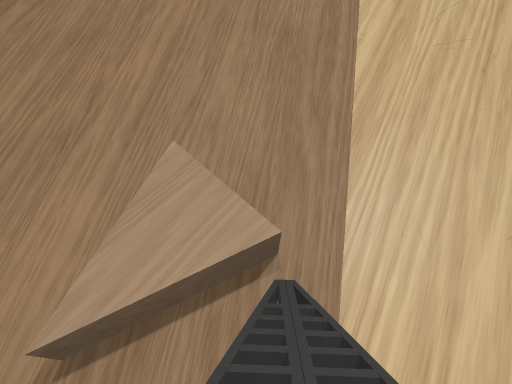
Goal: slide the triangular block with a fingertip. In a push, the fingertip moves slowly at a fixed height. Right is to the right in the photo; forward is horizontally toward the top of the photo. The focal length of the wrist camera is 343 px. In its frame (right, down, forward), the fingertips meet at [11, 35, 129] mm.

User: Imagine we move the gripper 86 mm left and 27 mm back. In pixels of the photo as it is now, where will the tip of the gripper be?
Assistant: [30, 368]

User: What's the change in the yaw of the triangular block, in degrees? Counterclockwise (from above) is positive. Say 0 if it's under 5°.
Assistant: 0

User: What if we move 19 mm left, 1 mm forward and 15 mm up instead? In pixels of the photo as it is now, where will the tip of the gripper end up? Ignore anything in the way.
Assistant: [231, 272]

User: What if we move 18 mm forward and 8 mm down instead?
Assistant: [280, 247]

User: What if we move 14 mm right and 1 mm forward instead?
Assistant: [322, 284]
